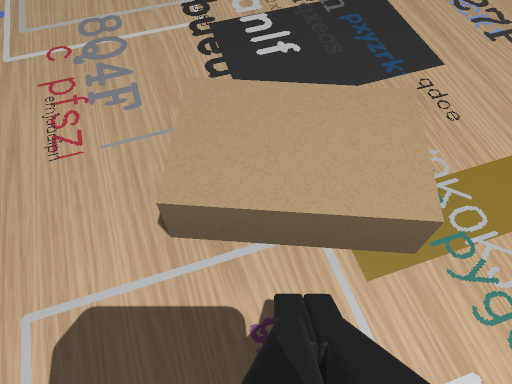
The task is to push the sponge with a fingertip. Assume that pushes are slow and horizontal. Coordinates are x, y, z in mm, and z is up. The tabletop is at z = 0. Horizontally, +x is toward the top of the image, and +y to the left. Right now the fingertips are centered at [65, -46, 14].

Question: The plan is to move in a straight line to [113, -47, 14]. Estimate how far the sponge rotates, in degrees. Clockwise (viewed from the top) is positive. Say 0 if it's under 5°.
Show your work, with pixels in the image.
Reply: The push goes from [302, 314] to [296, 195].
In the image, it goes mostly up.
The center of mass is at [295, 161].
The push's line passes through the center of mass.
Pushing up, through the center of mass, slides it with almost no turn.
Answer: 0
